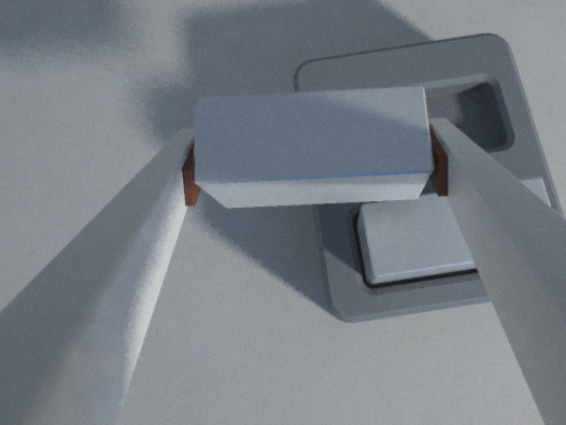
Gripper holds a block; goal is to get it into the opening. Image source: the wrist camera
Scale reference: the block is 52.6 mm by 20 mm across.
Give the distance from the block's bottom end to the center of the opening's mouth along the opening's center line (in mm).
35.1 mm
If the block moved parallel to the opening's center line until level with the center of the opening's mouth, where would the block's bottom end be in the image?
(321, 191)
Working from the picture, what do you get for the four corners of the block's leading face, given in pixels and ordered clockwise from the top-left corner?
(226, 138), (409, 128), (417, 197), (225, 206)
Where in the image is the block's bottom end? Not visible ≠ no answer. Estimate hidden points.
(318, 166)
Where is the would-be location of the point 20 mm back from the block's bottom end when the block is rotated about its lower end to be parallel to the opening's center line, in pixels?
(316, 148)
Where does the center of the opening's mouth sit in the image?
(419, 122)
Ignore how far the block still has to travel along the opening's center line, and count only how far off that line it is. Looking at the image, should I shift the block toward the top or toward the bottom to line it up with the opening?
Shift it toward the top of the image.
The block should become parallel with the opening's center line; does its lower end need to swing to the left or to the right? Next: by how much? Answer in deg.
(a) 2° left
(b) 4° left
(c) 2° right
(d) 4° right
a
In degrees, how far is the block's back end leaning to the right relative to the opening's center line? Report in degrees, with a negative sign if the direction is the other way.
-2
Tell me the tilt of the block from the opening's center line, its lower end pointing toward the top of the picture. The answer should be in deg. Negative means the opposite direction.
1
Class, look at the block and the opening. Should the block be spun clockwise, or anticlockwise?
anticlockwise
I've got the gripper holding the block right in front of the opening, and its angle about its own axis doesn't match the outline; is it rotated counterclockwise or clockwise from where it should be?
It's rotated 6° clockwise from where it should be.
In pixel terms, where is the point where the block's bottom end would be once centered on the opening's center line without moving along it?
(434, 86)
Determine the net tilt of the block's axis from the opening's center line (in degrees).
2°
